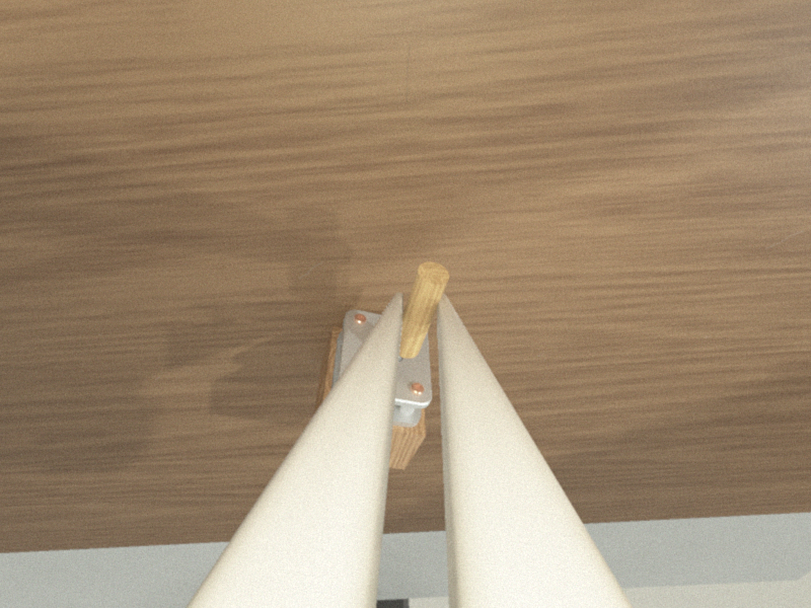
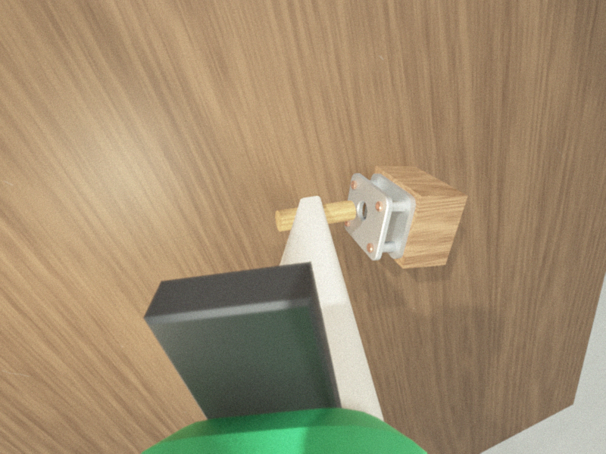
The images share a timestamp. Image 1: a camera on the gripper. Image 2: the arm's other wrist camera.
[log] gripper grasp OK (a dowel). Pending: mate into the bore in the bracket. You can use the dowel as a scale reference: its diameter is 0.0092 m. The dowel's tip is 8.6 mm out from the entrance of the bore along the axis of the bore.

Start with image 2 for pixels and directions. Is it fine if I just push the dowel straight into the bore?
No. Tilt the dowel's rear end 6.2° up in the image, pivoting on its tip. Shift the dowel 1 mm down in the image and 6 mm away from the camera. Then slide it straight in.
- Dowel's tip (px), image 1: (406, 347)
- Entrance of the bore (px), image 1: (390, 351)
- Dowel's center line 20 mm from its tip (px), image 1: (420, 308)
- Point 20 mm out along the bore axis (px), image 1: (408, 311)
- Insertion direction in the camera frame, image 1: [-0.31, 0.71, 0.63]
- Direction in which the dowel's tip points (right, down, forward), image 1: [-0.23, 0.67, 0.70]
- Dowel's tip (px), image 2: (351, 210)
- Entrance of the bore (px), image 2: (362, 211)
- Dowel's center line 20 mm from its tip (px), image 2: (311, 216)
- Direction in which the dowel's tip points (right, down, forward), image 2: [0.93, -0.14, 0.34]
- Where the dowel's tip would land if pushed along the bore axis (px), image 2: (367, 209)
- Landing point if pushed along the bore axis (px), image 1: (398, 363)
